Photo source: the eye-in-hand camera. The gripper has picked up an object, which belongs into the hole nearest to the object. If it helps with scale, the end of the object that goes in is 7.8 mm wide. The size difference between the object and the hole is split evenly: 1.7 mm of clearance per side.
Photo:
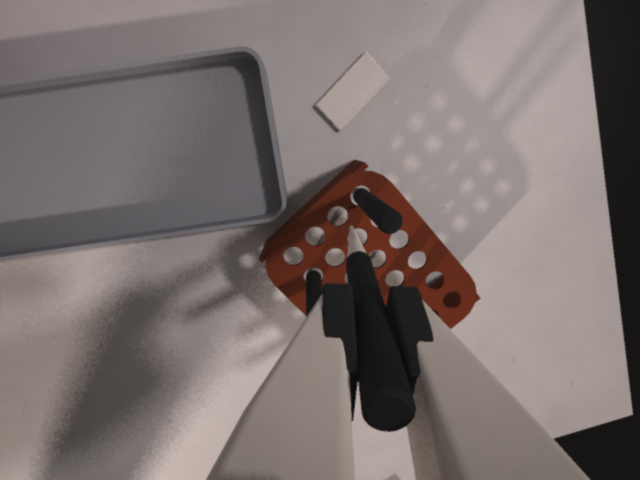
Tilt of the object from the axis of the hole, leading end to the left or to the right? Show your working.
Leading end at (351, 227)
50 mm back along its center line: (359, 266)
If it were straight, that would be at (370, 260)
The difference has a component of 10.6 px to the left
At about 2.99 px/mm, that's 10.6 / 2.99 = 3.5 mm
Its back end leans asin(3.5 / 50) = 4° that way, so its leading end points to the right
Answer: Right
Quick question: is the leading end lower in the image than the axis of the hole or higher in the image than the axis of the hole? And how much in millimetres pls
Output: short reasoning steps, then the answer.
Leading end at (351, 227), hole at (337, 216)
Gap along the axis ≈ 26.9 mm
Pushed straight in, it lands at (345, 216)
Its miss has a component of 0.4 px toward the top of the picture
Scale that way ≈ 1.82 px/mm
Offset = 0.4 / 1.82 = 0.2 mm
Answer: 0.2 mm higher
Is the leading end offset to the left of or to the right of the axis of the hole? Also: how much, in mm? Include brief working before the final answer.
Leading end at (351, 227), hole at (337, 216)
Gap along the axis ≈ 26.9 mm
Pushed straight in, it lands at (345, 216)
Its miss has a component of 7.1 px to the right
Scale that way ≈ 1.84 px/mm
Offset = 7.1 / 1.84 = 3.9 mm
Answer: 3.9 mm right
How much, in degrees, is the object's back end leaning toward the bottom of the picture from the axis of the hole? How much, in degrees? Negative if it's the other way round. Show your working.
Leading end at (351, 227)
50 mm back along its center line: (359, 266)
If it were straight, that would be at (370, 260)
The difference has a component of 6.3 px toward the bottom of the picture
At about 2.86 px/mm, that's 6.3 / 2.86 = 2.2 mm
Its back end leans asin(2.2 / 50) = 3° that way, so its leading end points toward the top of the picture
Answer: 3
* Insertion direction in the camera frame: [-0.04, -0.26, 0.97]
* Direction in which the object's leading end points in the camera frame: [0.03, -0.30, 0.95]
